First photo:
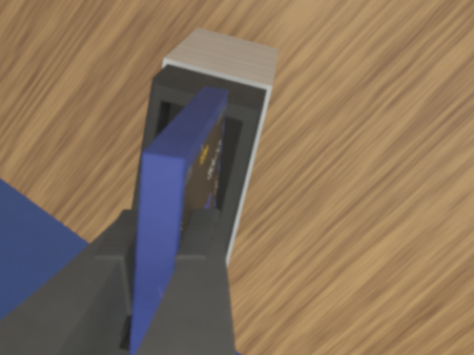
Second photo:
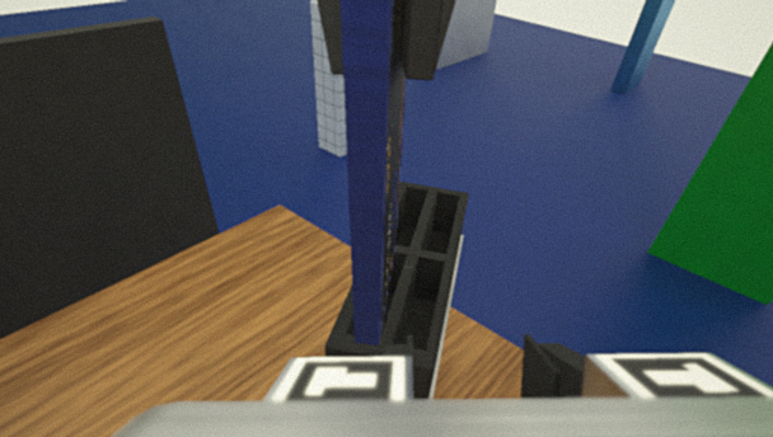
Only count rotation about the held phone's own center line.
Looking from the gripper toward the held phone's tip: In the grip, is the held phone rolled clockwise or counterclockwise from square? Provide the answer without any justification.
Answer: clockwise
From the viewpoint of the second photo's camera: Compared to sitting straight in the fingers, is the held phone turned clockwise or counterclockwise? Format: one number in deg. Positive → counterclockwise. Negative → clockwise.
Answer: -9
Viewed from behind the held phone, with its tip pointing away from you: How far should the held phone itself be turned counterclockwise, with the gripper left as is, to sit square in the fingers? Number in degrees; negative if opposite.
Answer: 9
